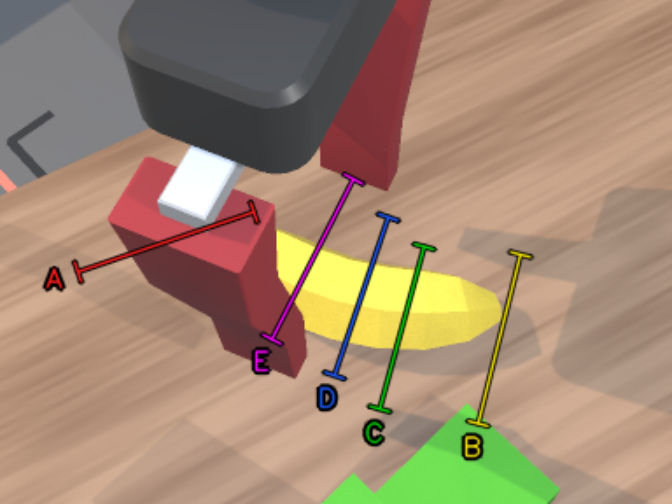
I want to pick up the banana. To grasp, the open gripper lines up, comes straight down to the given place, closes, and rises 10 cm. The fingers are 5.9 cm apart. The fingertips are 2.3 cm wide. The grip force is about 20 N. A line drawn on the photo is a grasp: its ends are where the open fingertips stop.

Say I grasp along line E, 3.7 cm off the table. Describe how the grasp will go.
The fingers miss it, and close on air.
